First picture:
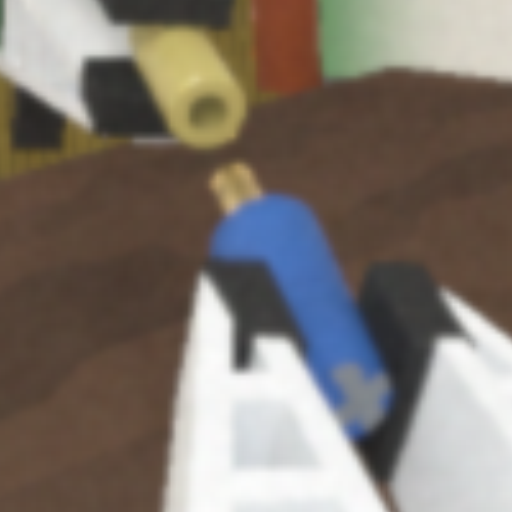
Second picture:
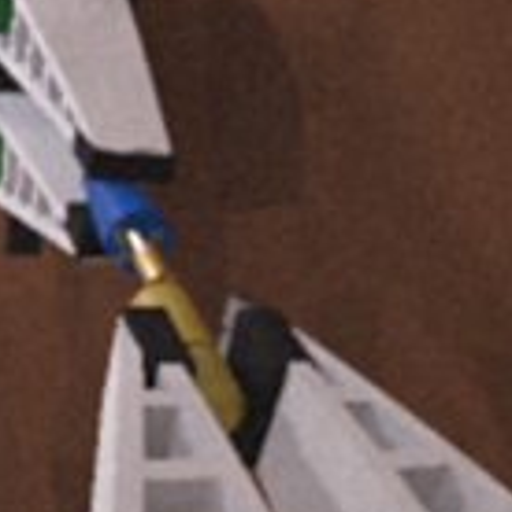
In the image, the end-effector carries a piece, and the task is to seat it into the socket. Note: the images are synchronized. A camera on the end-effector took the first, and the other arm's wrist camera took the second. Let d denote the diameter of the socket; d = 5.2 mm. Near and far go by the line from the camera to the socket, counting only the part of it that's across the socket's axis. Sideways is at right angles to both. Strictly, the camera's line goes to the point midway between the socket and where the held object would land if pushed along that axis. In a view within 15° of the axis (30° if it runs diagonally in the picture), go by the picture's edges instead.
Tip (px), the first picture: [231, 180]
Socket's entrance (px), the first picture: [207, 113]
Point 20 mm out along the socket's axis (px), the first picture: [251, 189]
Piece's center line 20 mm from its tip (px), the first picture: [278, 269]
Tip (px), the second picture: [163, 283]
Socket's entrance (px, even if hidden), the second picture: [158, 310]
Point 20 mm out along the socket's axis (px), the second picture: [126, 250]
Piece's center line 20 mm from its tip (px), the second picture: [132, 229]
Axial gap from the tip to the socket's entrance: 10 mm
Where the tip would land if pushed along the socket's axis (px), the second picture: [181, 316]
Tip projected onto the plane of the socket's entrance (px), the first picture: [210, 142]
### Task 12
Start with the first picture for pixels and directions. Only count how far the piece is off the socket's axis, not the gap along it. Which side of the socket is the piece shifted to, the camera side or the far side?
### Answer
The far side, 4 mm.
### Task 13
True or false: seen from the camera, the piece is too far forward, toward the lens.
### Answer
False
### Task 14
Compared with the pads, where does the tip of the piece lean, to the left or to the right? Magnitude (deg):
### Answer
0°
